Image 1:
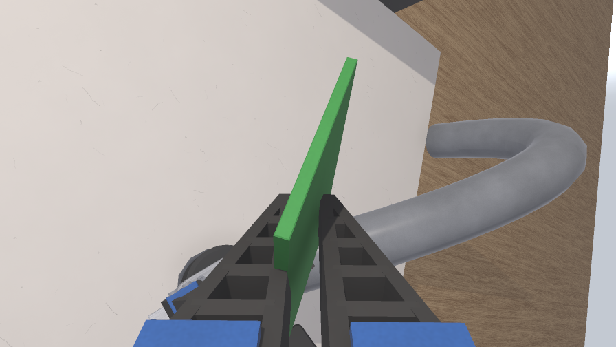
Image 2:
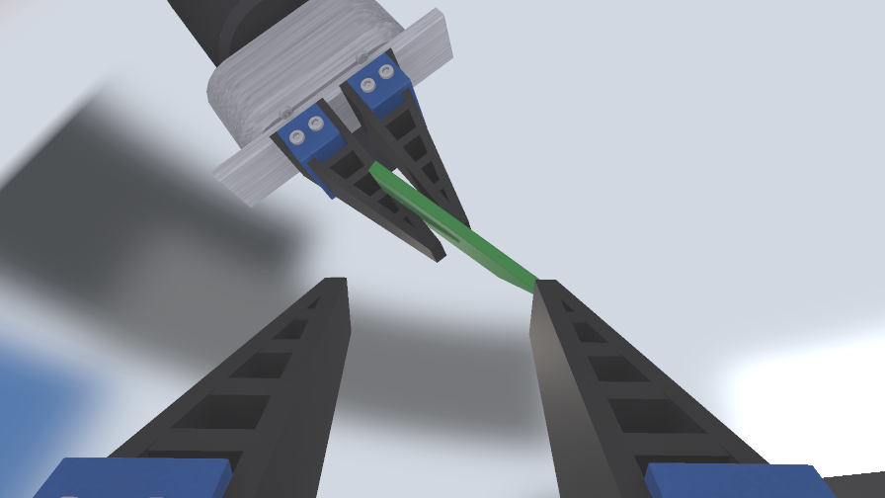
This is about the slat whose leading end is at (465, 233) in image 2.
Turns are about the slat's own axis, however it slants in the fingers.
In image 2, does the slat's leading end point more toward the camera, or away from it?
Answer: Toward
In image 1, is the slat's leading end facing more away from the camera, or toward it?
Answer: Away
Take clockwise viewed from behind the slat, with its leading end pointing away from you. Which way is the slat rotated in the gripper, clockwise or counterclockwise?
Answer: Clockwise
